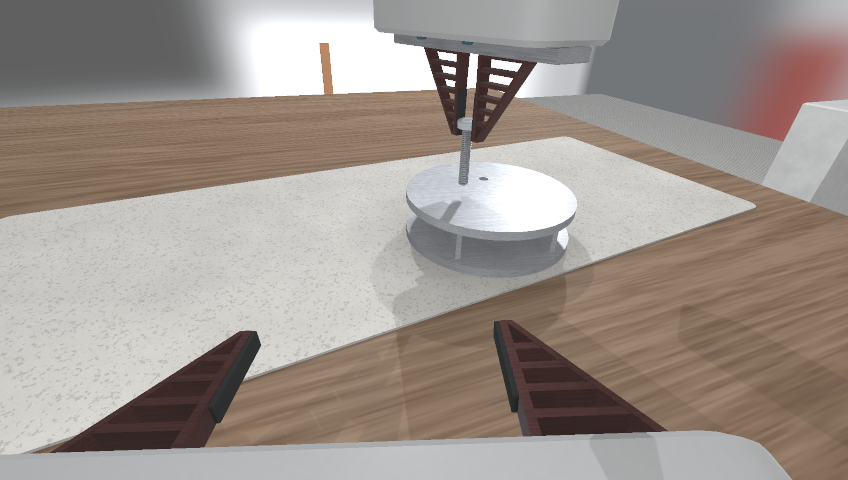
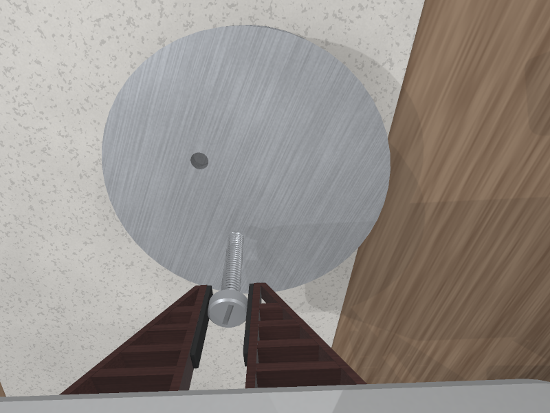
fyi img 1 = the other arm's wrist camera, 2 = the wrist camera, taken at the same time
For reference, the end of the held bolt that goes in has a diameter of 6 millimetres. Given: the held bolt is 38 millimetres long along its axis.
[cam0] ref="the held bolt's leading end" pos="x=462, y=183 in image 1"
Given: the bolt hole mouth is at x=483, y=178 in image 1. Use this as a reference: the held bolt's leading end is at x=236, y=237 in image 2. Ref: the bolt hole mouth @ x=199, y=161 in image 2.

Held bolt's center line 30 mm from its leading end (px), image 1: x=467, y=133
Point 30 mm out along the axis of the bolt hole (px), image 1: x=488, y=133
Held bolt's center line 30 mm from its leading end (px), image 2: x=229, y=295
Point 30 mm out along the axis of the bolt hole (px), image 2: x=179, y=199
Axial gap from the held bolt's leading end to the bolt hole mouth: 7 mm
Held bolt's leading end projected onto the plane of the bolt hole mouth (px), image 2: x=237, y=227
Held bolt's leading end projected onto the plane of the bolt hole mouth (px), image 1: x=462, y=194
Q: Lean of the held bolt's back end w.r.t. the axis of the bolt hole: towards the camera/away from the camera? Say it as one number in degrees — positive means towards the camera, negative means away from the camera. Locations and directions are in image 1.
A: 2
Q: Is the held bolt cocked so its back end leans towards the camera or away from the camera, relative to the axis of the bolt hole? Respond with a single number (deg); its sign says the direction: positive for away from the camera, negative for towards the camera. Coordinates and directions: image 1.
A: -2
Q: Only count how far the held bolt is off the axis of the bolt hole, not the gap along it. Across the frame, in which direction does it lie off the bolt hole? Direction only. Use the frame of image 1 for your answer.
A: left
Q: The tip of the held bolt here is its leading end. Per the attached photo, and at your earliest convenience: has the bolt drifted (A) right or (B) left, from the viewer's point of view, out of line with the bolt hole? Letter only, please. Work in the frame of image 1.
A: B
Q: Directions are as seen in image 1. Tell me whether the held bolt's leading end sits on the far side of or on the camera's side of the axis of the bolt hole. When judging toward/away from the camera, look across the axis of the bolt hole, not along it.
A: Camera's side
